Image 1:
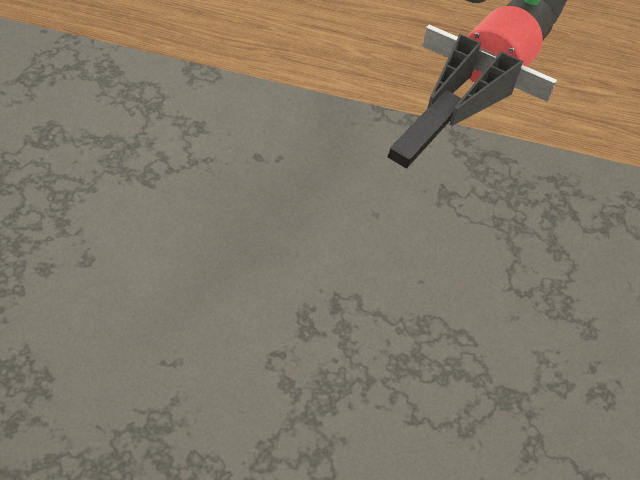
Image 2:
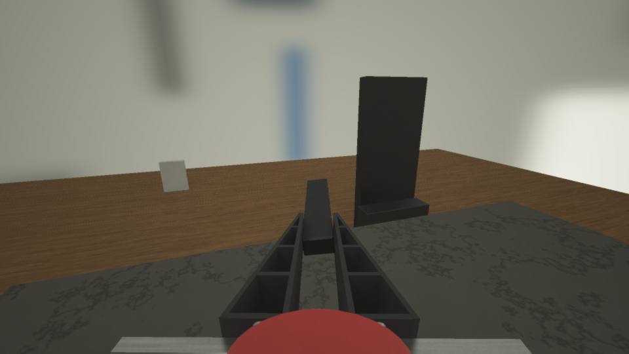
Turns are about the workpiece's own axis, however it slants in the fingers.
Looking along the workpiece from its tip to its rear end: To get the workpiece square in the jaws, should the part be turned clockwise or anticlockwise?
Anticlockwise
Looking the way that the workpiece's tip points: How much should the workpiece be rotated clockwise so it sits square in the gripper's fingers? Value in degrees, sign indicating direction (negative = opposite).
+6
